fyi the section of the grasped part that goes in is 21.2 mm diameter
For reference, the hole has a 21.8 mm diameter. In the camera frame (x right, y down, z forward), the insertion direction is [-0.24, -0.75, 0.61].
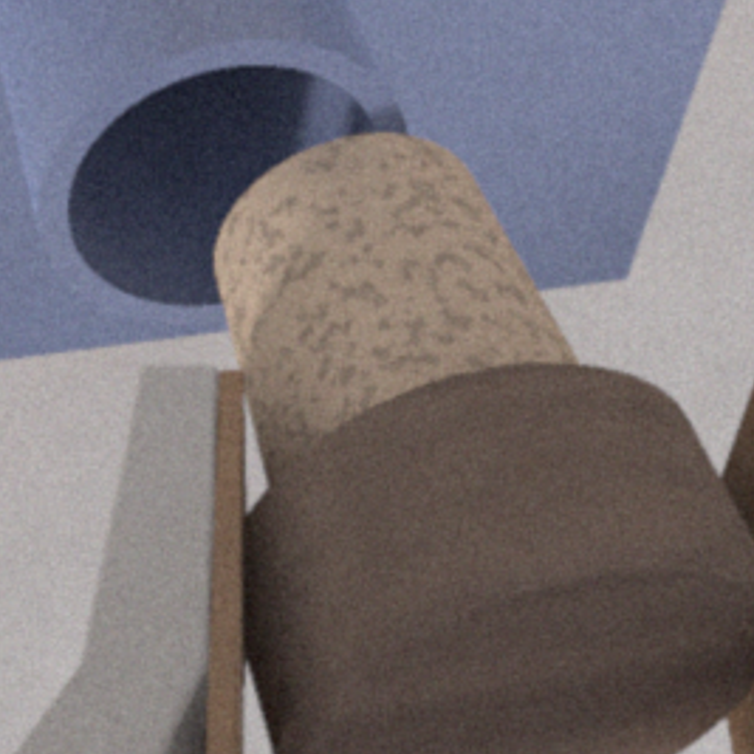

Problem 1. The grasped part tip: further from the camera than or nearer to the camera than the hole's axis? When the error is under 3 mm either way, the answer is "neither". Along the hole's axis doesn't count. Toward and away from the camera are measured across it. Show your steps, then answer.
Leading end at [348, 239], hole at [227, 193]
Gap along the axis ≈ 1.5 mm
Pushed straight in, it lands at [342, 223]
Its miss has a component of 68.7 px further from the camera
Scale that way ≈ 10.03 px/mm
Offset = 68.7 / 10.03 = 6.8 mm
Answer: Further
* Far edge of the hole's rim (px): [267, 292]
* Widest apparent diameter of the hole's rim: 322 px
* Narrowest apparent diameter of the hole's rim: 228 px
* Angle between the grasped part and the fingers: 15 degrees
